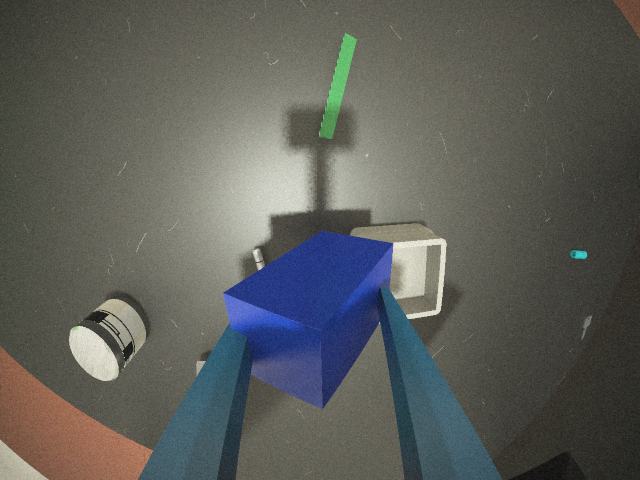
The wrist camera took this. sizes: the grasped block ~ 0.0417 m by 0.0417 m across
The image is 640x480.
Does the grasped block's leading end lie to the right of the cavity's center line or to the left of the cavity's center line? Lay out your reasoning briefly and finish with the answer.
Tip at (355, 271), cavity at (406, 282)
Gap along the axis ≈ 16.5 mm
Pushed straight in, it lands at (350, 261)
Its miss has a component of 57.8 px to the left
Scale that way ≈ 1.5 px/mm
Offset = 57.8 / 1.5 = 38.5 mm
Final answer: left
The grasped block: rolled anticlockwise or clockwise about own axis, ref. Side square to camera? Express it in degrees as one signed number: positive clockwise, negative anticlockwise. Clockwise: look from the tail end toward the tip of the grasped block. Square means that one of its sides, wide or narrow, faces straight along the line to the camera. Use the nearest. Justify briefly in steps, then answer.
Across its tip, its midline runs from (322, 263) to (390, 278)
Square to the camera, that would run from (328, 246) to (381, 296)
So it's rolled about 36° anticlockwise
Final answer: -36
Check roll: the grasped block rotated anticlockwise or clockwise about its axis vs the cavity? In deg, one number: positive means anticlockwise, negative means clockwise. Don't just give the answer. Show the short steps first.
Across its tip, its midline runs from (322, 263) to (390, 278)
Matched to the cavity, that would run from (323, 266) to (390, 276)
So it's rolled about 4° clockwise
Final answer: -4
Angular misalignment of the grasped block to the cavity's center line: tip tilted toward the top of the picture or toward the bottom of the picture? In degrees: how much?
7° up
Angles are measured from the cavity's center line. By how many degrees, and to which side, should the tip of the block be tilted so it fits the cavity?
33° to the left
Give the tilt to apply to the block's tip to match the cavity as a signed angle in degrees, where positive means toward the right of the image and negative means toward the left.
-33°
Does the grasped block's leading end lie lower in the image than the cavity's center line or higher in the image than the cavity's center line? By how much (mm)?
16.0 mm higher
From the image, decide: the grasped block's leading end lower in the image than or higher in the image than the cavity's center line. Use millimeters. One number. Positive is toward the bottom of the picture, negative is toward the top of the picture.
-16.0
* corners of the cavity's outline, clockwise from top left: (370, 250), (441, 244), (436, 310), (370, 319)
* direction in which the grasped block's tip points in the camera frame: [0.50, -0.33, 0.80]
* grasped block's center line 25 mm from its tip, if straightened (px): (364, 288)
